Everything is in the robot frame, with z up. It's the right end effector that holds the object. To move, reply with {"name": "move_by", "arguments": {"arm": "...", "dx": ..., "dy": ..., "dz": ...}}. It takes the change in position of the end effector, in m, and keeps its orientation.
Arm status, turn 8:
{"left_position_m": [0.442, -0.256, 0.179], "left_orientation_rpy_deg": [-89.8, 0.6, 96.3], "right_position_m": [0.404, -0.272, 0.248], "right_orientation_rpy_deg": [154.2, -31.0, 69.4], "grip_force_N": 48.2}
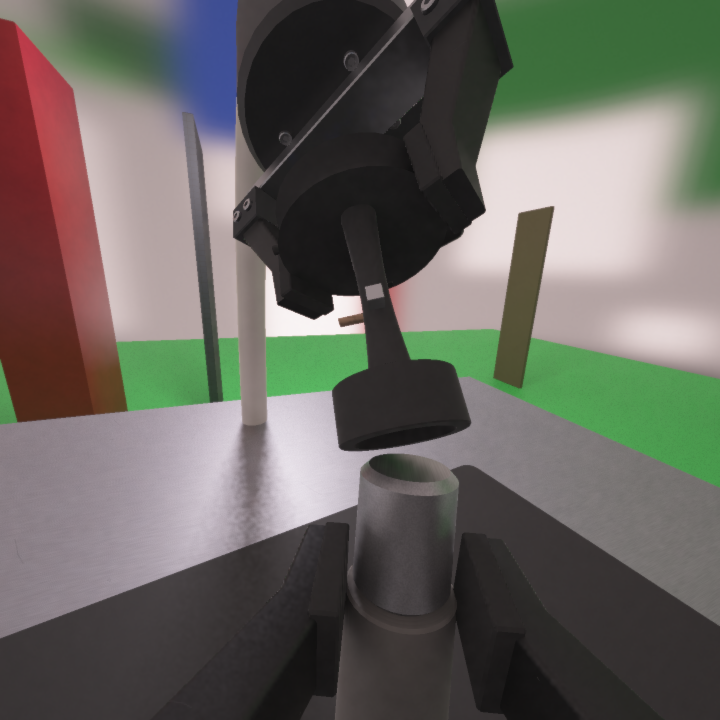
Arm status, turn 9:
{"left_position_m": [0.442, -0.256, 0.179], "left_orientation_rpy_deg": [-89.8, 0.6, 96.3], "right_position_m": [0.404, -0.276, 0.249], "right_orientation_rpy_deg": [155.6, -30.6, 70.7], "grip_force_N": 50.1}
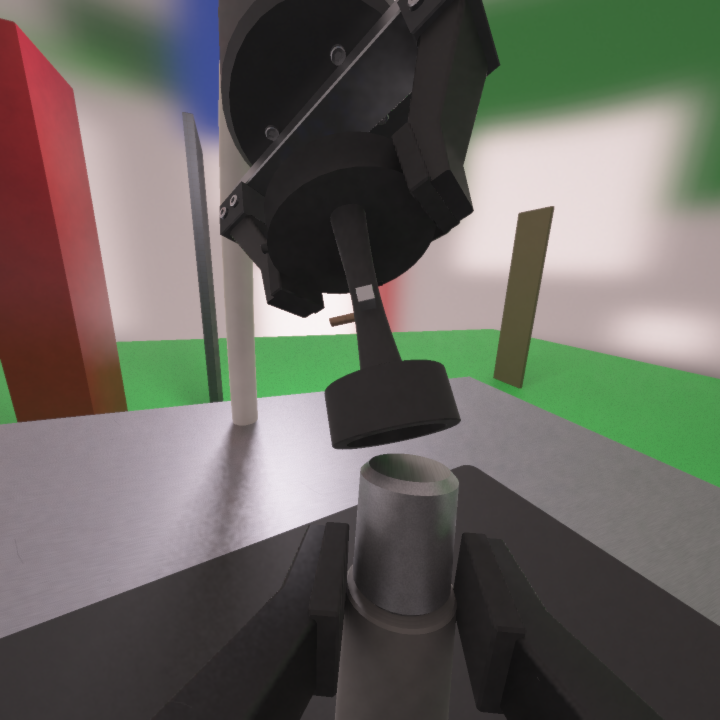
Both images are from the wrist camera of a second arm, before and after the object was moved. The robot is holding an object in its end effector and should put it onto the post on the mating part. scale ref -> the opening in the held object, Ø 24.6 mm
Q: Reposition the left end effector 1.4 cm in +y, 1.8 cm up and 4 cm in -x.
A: {"name": "move_by", "arguments": {"arm": "left", "dx": -0.040, "dy": 0.014, "dz": 0.018}}
